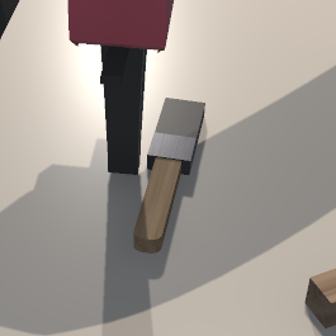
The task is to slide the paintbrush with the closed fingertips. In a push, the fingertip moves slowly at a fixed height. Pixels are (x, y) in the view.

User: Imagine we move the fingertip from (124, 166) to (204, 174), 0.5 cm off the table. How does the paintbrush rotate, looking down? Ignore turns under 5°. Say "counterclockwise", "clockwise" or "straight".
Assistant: counterclockwise
